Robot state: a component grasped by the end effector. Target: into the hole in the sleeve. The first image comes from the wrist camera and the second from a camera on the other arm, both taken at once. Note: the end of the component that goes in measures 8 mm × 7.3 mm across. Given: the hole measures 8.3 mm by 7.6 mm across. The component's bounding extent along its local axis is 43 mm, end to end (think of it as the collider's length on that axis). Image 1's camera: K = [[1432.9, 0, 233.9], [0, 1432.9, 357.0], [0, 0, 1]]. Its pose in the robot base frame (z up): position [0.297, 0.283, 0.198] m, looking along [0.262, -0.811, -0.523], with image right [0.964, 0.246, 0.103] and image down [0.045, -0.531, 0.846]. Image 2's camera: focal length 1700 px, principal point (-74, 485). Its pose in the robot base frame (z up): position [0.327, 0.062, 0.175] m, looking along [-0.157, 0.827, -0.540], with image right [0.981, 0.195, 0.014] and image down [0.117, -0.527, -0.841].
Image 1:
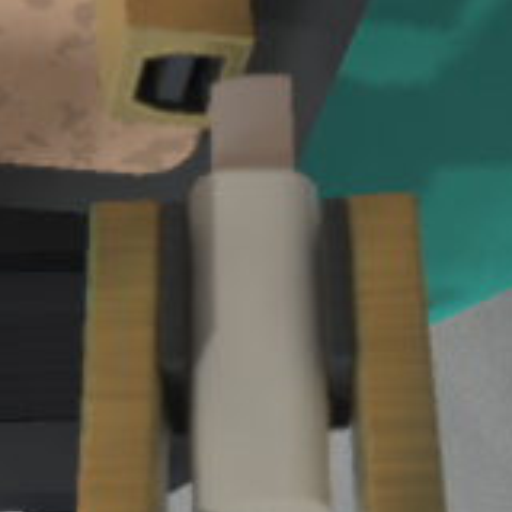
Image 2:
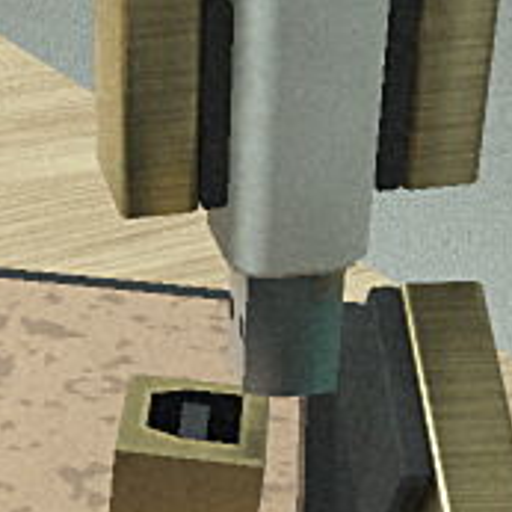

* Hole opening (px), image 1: (177, 83)
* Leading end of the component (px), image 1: (250, 102)
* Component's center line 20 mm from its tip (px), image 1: (255, 282)
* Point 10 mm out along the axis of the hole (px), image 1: (186, 164)
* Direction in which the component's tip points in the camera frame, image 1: [-0.01, -0.87, 0.50]
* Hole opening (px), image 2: (195, 414)
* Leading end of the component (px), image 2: (278, 373)
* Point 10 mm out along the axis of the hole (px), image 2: (207, 306)
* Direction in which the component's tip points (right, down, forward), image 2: [0.07, 0.82, 0.57]
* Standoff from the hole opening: 3.5 mm
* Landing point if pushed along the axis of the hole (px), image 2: (273, 410)
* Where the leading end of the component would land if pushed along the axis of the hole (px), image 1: (246, 74)
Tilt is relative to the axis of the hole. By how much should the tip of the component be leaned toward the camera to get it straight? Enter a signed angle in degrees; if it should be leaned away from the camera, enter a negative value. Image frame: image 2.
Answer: 3°
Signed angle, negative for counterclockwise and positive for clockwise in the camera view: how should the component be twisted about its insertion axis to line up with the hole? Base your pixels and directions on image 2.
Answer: 16°
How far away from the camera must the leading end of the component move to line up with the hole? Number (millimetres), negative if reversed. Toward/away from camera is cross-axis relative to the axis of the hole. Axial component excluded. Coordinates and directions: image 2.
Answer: -2.2
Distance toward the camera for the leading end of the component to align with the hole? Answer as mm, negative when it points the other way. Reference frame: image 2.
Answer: 2.2
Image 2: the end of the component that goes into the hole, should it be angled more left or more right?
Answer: left
